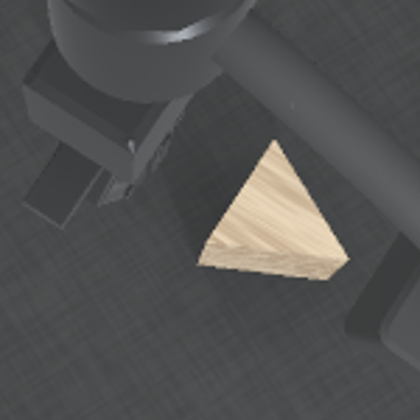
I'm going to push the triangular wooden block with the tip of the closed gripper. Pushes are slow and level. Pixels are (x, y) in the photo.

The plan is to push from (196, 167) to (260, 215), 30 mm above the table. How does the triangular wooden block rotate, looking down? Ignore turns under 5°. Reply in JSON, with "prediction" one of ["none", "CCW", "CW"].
{"prediction": "none"}
